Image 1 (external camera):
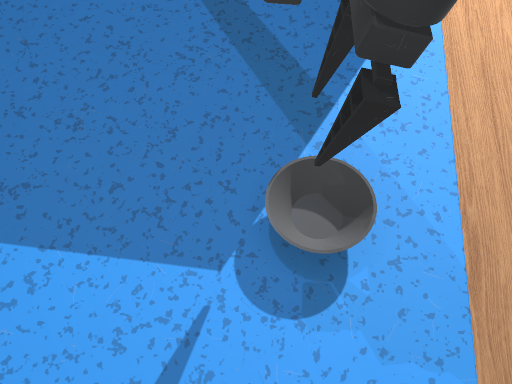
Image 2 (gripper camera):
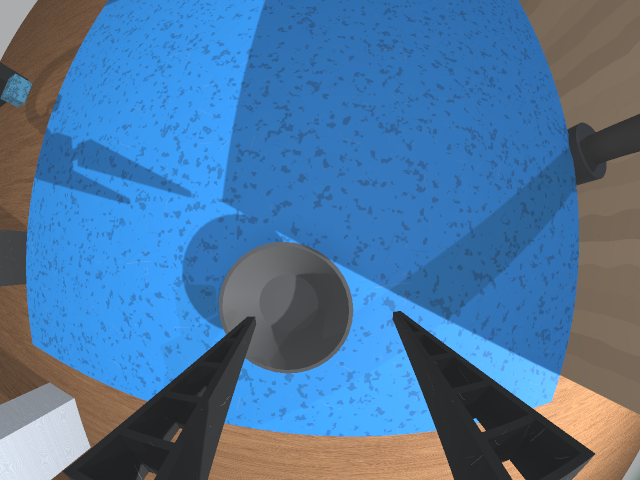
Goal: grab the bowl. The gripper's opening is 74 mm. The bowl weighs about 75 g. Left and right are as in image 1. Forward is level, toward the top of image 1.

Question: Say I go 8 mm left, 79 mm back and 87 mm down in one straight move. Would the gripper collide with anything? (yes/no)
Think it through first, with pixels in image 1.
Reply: Path of the gripper's tip: [315, 128] to [303, 246]
Height above the table: 113 mm to 26 mm
Nothing is in the way.
Answer: no
